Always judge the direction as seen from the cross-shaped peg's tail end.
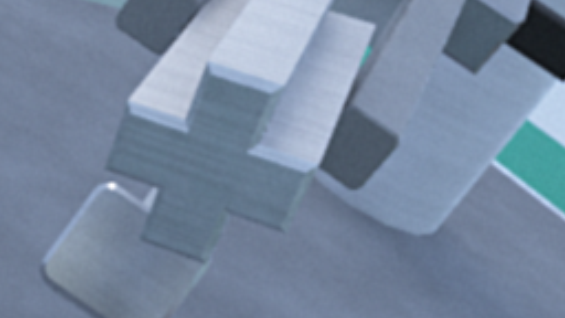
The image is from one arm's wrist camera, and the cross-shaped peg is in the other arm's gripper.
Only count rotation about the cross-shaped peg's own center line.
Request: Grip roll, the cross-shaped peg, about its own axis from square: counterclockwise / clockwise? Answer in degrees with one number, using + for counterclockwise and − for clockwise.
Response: -15

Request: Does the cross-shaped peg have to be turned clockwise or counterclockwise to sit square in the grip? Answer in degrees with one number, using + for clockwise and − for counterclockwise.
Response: -15
